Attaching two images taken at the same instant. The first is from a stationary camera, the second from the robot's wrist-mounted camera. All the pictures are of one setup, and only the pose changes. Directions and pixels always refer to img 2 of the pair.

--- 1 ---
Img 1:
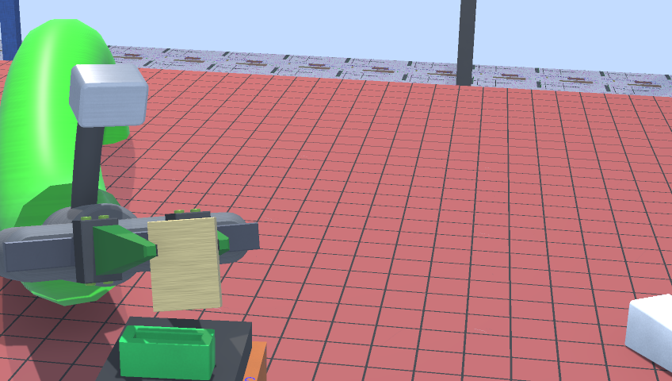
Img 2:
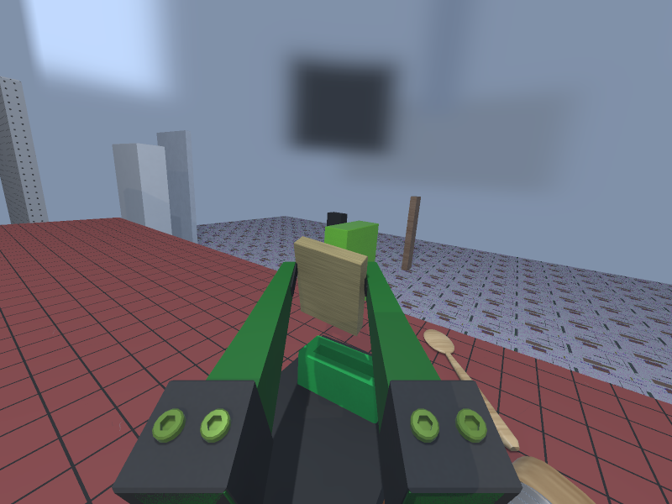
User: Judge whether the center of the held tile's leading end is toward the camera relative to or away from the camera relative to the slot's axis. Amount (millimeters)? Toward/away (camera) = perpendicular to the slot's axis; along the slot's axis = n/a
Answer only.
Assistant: 7.0 mm away
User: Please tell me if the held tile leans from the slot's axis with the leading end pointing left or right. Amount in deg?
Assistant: 3° right
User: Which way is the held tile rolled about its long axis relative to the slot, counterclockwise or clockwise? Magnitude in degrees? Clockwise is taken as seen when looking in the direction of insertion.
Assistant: 1° counterclockwise
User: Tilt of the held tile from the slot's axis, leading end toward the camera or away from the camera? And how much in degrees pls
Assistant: 20° away
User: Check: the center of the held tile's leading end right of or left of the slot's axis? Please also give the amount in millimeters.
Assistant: 7.2 mm left
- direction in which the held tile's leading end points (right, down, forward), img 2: [0.00, 0.84, 0.55]

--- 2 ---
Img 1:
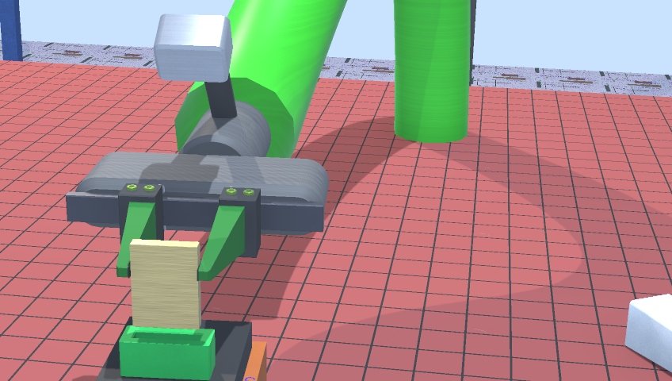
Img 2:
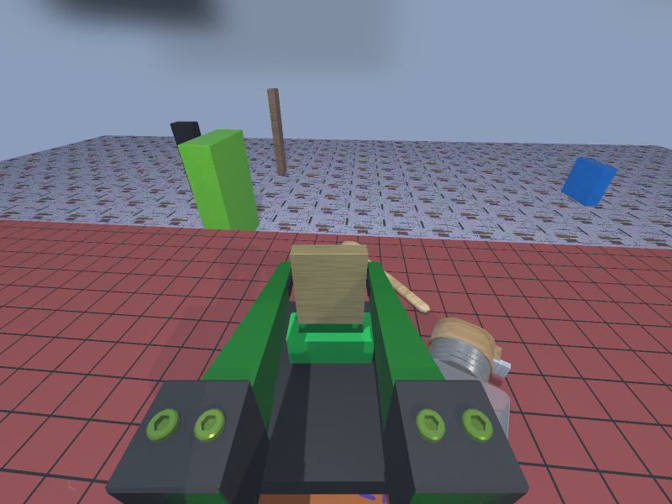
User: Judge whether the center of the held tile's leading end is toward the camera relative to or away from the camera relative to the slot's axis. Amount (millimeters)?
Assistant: 0.0 mm
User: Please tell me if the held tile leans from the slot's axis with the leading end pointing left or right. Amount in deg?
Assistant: 0°
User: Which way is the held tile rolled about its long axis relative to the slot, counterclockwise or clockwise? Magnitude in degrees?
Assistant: 0°
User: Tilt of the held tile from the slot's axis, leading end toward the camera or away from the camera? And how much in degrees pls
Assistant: 0°
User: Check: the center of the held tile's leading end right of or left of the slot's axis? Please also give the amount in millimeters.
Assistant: 0.0 mm
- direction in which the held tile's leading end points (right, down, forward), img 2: [0.00, 0.84, 0.55]

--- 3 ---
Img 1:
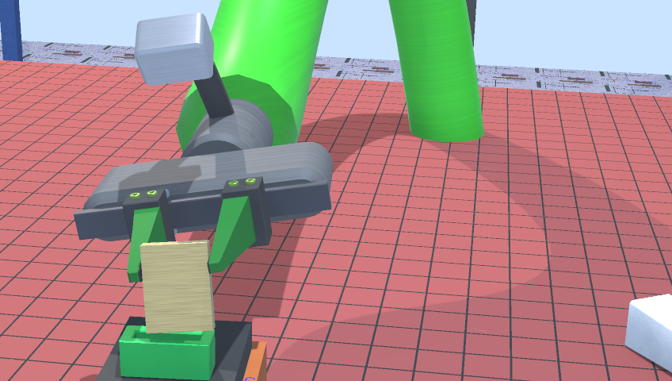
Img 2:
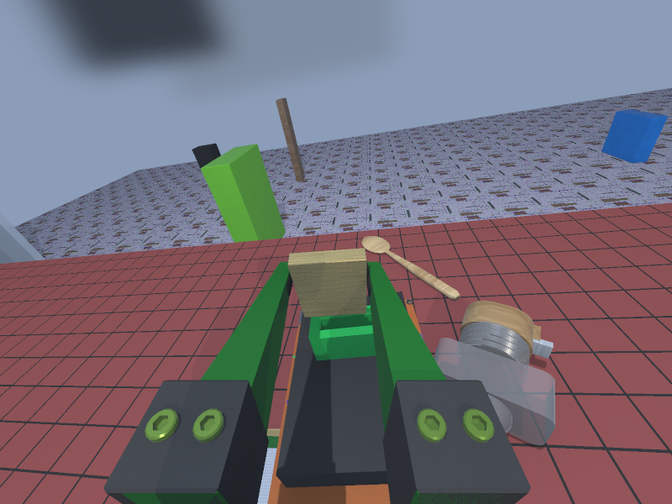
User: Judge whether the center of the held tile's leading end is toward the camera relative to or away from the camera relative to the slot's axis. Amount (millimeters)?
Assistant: 4.5 mm away
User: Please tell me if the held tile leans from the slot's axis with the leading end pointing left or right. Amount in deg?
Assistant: 3° left
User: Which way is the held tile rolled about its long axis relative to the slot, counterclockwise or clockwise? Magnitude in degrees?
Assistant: 1° counterclockwise
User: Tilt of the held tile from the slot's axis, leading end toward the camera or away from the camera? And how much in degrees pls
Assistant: 13° away
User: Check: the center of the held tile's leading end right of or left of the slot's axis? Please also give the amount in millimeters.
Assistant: 5.8 mm left
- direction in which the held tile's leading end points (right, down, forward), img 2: [0.08, 0.69, 0.72]
